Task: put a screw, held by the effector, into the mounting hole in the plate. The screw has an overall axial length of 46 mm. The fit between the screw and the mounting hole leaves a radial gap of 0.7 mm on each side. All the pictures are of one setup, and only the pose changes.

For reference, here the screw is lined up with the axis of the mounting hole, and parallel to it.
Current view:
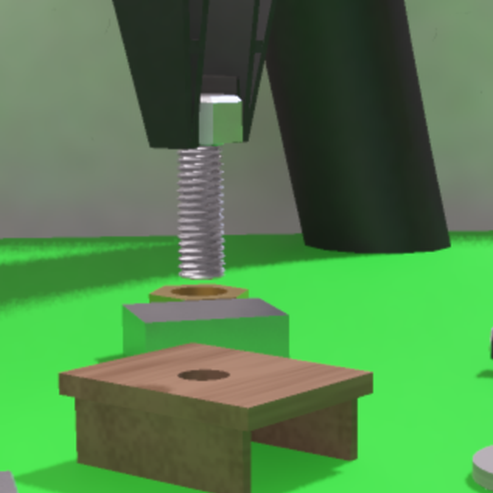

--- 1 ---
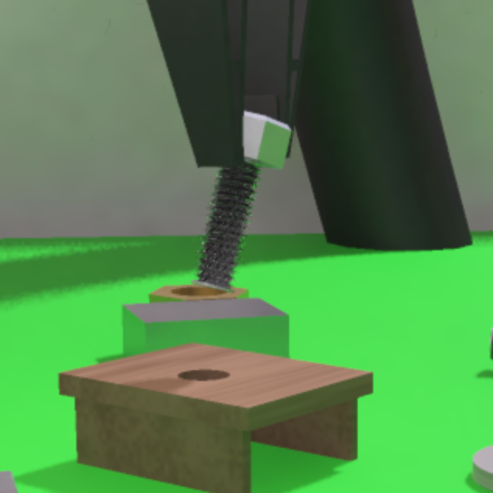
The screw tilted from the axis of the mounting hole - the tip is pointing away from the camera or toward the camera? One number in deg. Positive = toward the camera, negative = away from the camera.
10
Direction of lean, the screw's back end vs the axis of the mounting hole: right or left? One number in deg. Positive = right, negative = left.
14
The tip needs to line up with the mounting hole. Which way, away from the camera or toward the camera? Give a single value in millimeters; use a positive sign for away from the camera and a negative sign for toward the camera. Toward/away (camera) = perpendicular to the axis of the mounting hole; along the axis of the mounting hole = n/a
-4.8
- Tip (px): (212, 288)

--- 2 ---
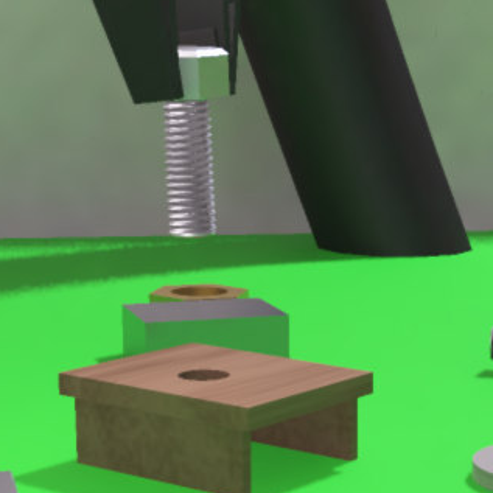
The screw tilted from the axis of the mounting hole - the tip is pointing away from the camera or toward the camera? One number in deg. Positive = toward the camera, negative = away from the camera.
-3
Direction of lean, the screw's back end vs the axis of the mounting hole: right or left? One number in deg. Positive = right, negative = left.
-2
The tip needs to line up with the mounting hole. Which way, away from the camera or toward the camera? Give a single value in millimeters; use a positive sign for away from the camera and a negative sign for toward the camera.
3.8
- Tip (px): (192, 233)

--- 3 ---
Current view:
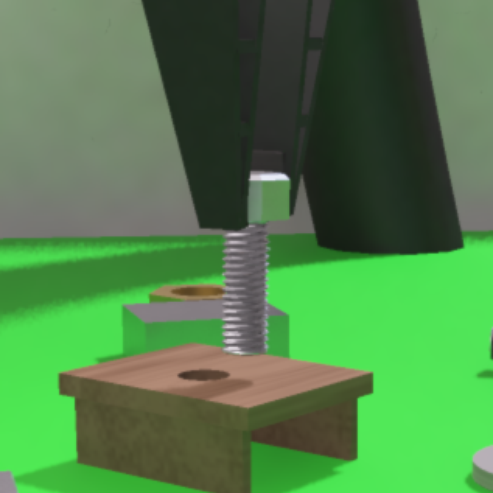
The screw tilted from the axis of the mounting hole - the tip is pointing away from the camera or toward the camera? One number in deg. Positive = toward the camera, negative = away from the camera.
2
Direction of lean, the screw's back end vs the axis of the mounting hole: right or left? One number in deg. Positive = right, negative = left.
1
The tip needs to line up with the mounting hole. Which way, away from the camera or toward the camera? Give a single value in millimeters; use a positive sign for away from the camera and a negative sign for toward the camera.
6.0
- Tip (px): (244, 352)

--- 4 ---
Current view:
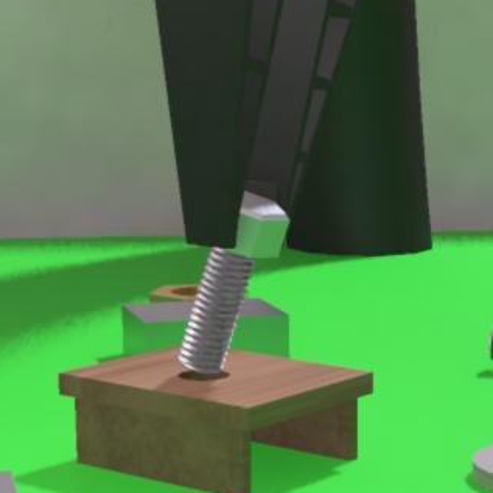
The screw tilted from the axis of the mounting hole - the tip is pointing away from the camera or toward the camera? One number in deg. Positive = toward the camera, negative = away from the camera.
-9
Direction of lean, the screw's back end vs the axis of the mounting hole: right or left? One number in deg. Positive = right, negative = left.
17
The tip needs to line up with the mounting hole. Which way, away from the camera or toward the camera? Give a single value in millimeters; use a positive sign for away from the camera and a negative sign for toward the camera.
1.7
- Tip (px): (199, 365)

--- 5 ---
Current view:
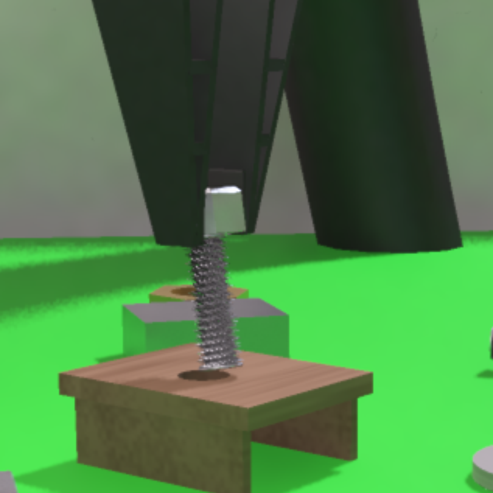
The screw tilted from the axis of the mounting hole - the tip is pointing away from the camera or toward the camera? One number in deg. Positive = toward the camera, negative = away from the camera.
9
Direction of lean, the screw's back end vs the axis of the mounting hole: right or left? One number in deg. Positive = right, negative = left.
-6
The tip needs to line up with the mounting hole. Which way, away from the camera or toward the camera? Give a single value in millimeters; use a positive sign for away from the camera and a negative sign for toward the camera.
2.4
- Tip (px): (221, 368)

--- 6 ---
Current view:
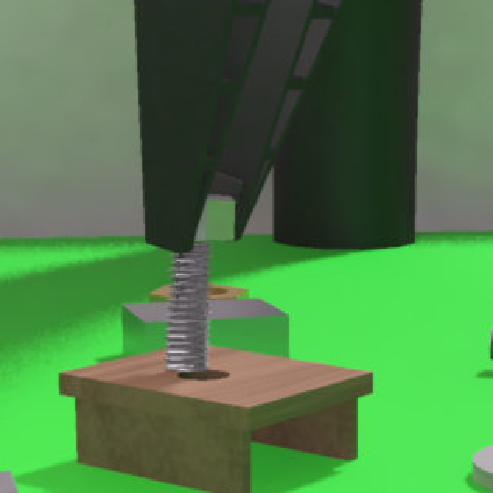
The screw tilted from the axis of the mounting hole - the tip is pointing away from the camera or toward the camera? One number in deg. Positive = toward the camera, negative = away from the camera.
6
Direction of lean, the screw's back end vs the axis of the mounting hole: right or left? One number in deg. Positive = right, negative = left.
3
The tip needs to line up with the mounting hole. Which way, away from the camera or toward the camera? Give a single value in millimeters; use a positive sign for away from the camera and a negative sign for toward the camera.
-2.4
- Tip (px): (186, 370)

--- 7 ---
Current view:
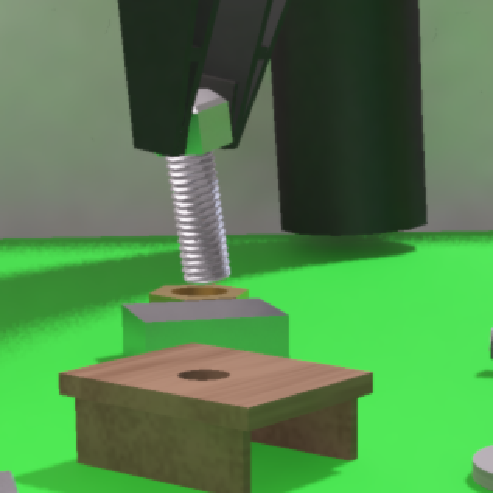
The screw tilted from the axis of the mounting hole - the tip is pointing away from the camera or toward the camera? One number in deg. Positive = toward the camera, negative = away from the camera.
-11
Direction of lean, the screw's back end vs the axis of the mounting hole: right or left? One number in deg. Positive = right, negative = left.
-7
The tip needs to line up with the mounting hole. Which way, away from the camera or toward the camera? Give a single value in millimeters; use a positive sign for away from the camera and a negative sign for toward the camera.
8.4
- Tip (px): (207, 277)
